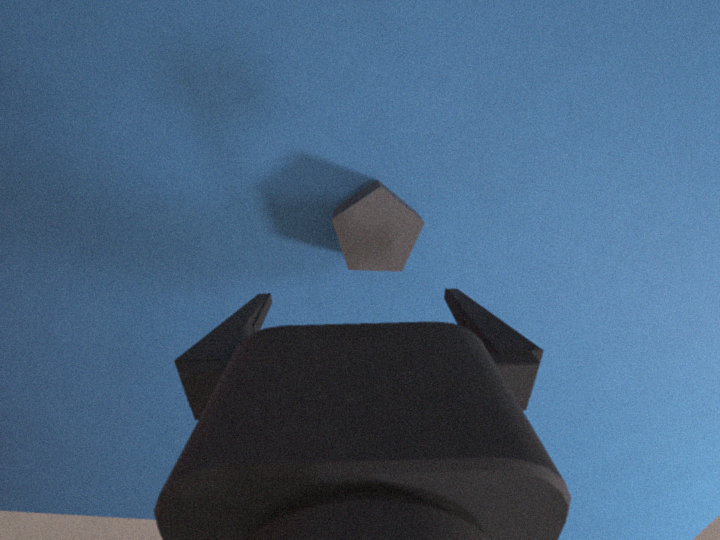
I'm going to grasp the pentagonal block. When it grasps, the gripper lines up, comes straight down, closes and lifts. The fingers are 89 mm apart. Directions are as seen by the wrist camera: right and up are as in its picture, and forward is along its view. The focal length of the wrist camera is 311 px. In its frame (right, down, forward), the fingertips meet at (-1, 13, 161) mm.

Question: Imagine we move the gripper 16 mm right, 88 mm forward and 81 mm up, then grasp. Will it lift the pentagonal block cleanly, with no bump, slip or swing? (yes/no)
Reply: no

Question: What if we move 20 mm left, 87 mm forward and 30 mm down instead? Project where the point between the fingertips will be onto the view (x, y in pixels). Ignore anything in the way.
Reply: (333, 324)

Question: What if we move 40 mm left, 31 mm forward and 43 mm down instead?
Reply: (293, 360)

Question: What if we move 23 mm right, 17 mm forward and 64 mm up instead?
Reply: (398, 180)

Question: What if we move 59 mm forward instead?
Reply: (358, 288)

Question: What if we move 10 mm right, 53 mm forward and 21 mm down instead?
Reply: (372, 319)

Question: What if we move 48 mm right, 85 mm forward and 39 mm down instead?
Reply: (419, 335)

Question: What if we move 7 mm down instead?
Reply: (358, 309)

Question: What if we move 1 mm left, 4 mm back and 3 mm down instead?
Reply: (356, 302)
